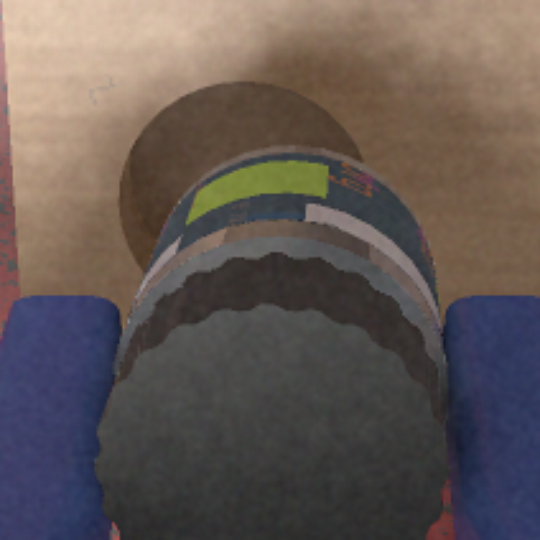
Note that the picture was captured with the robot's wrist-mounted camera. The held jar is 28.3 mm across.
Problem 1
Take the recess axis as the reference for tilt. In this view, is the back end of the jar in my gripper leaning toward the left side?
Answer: Yes
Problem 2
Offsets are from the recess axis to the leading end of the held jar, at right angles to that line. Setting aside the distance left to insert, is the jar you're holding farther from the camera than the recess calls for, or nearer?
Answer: Nearer
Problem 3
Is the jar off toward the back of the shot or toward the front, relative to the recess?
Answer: Toward the front
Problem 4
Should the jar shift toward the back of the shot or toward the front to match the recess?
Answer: Toward the back
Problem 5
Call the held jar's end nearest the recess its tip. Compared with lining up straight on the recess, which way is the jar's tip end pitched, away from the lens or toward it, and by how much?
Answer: Away from the lens, 2°
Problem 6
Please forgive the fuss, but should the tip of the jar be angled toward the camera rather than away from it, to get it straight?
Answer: Yes
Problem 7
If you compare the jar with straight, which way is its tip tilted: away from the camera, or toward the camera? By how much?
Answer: Away from the camera, 2 degrees
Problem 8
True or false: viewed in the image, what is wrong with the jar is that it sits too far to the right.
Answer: True
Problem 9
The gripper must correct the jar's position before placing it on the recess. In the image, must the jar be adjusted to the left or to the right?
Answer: To the left
